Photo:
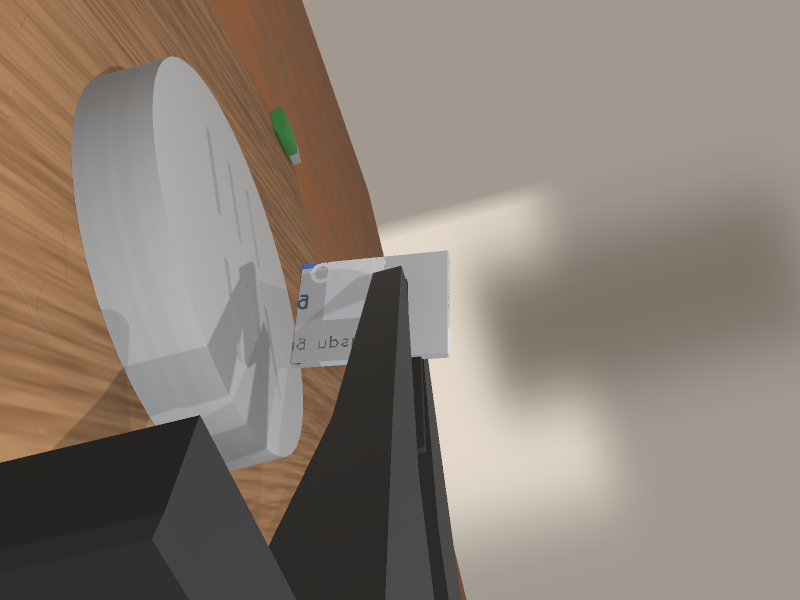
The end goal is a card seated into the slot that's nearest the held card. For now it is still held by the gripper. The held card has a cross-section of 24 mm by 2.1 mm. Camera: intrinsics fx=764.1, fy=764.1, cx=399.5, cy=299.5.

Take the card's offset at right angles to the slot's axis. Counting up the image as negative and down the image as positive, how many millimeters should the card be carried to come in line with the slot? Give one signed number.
-5 mm
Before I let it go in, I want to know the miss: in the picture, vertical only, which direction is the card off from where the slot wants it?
Down
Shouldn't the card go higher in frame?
Yes
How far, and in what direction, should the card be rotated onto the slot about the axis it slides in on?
9 degrees counterclockwise
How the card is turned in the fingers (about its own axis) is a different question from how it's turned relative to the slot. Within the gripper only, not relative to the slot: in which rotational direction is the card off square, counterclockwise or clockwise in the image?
Counterclockwise
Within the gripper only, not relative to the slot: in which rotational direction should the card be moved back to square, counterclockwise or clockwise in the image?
Clockwise
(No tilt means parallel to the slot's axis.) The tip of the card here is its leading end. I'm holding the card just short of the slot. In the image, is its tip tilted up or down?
Up
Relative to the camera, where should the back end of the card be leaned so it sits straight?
Away from the camera
